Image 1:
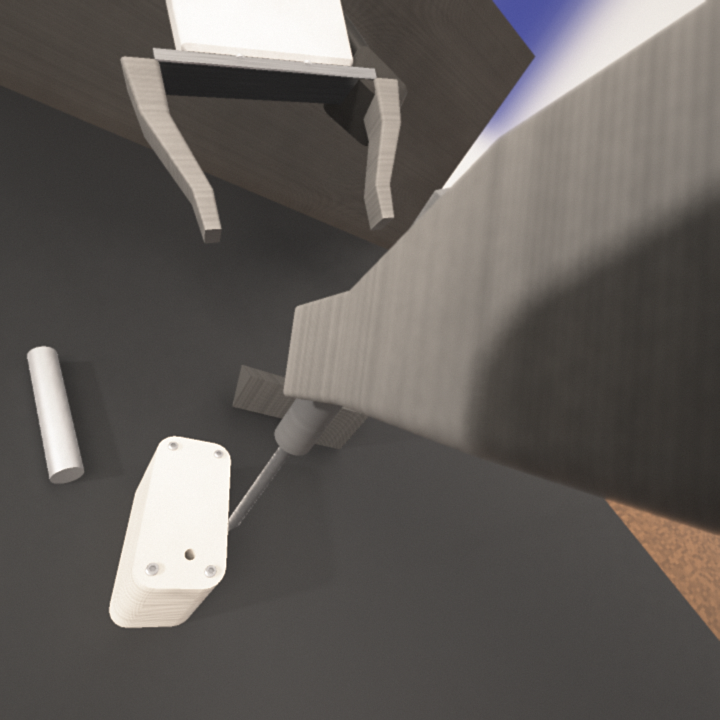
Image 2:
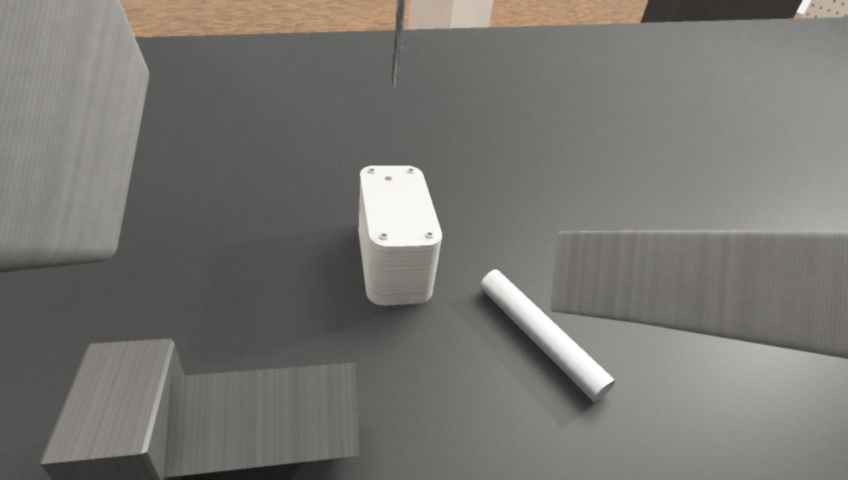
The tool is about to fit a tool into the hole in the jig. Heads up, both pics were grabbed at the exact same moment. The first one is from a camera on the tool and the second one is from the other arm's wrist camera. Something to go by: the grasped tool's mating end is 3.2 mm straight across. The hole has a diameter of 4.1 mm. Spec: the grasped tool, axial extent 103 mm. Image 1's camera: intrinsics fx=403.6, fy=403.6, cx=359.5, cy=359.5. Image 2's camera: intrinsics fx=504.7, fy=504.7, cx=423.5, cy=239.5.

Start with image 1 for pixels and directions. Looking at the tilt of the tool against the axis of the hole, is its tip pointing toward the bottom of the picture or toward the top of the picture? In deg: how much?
Down, 1.9°
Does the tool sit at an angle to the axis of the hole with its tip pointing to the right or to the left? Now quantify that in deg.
Right, 0.8°
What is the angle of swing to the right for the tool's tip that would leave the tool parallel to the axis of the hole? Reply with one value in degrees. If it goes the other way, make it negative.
-0.8
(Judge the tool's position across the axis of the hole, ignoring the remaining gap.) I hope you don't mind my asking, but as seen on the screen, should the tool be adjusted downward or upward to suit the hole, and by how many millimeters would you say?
Upward, 11.3 mm
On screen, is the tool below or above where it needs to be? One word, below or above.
below
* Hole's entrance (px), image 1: [190, 554]
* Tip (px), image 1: [227, 530]
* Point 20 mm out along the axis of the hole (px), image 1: [210, 526]
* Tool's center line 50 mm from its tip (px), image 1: [311, 413]
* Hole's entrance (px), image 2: [388, 178]
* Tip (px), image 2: [393, 87]
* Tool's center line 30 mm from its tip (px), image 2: [400, 16]
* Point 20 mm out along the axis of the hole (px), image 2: [391, 140]
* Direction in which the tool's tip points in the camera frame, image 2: [-0.12, 0.75, 0.66]
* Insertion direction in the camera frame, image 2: [-0.11, 0.77, 0.63]
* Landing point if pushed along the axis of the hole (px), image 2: [388, 165]
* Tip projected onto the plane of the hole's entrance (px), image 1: [182, 589]
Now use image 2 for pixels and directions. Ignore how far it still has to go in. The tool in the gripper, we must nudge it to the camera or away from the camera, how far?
To the camera, 11.4 mm.
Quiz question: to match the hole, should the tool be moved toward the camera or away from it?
Toward it
